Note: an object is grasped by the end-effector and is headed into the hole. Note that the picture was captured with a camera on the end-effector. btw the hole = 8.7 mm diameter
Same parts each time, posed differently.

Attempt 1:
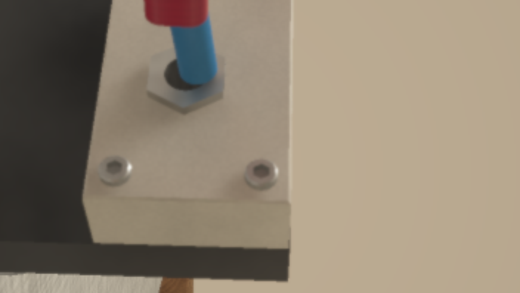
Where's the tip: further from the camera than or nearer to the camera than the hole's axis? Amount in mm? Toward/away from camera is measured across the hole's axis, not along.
nearer, 0.2 mm
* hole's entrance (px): (186, 73)
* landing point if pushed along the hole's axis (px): (198, 73)

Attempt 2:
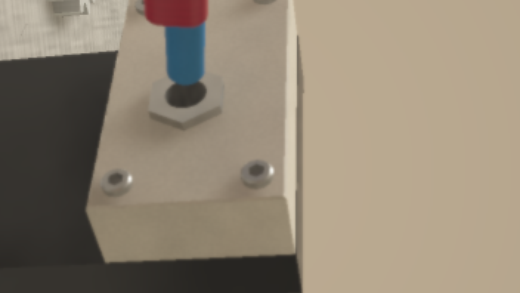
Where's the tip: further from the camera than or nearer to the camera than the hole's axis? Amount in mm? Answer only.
nearer, 3.5 mm
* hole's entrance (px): (185, 93)
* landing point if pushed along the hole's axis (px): (193, 103)

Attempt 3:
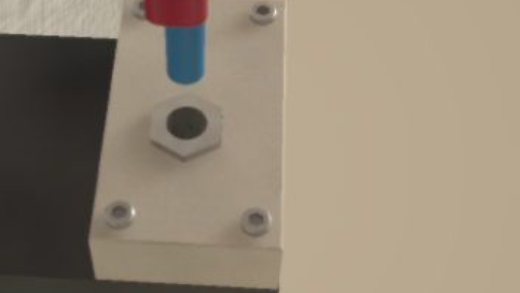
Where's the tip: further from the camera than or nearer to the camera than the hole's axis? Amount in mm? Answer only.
0.0 mm
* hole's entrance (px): (186, 122)
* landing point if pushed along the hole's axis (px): (186, 122)

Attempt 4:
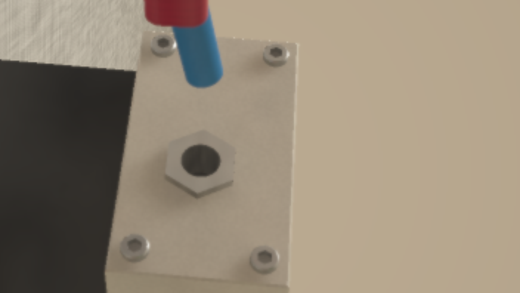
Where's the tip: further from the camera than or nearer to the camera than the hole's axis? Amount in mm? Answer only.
nearer, 0.3 mm
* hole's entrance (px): (200, 160)
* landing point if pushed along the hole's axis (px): (199, 161)
